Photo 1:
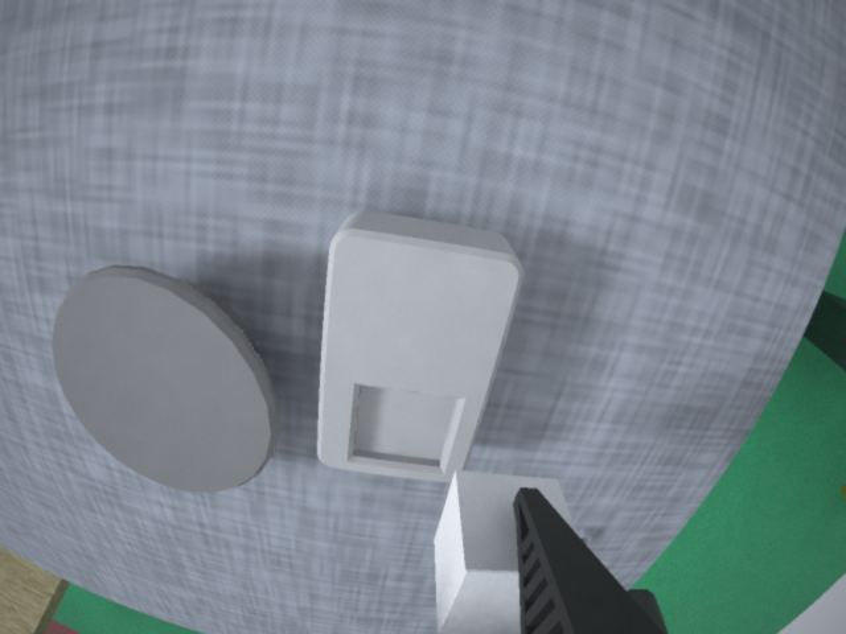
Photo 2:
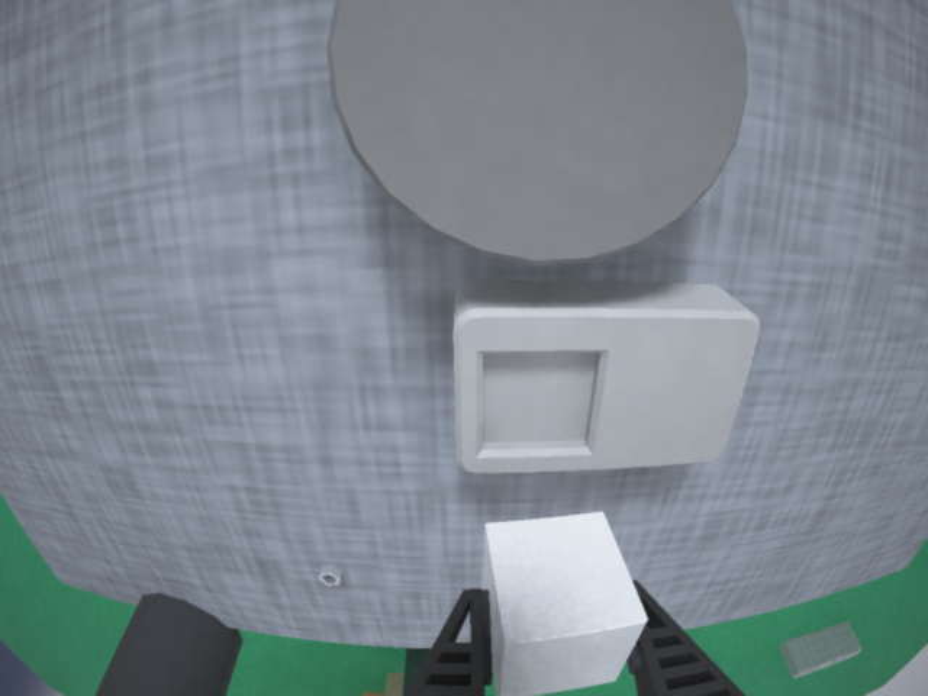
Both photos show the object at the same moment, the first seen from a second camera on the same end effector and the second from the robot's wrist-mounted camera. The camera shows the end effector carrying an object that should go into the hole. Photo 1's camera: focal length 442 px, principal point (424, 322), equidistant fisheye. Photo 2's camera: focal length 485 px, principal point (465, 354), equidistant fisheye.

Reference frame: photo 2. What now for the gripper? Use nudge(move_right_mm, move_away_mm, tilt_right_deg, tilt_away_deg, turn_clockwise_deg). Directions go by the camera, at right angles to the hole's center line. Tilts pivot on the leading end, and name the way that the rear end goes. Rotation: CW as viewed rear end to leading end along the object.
nudge(7.5, -27.5, -5, -1, -1)
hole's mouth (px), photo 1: (402, 432)
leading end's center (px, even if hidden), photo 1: (493, 510)
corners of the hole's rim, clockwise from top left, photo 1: (359, 388), (459, 401), (440, 470), (352, 459)
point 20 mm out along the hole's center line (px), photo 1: (400, 475)
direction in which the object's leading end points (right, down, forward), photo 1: [-0.01, -0.37, 0.93]
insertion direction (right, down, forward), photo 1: [0.00, -0.45, 0.89]
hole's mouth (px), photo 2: (539, 407)
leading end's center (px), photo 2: (539, 555)
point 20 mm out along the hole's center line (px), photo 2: (550, 451)
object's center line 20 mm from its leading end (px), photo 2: (555, 615)
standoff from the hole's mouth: 30 mm
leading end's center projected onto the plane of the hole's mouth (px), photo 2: (528, 483)
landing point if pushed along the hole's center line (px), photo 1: (483, 445)
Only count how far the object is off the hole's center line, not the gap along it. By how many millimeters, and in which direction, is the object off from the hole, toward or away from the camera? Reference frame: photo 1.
8 mm away from the camera
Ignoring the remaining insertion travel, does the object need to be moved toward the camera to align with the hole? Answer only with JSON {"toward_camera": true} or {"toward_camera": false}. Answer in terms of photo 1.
{"toward_camera": true}
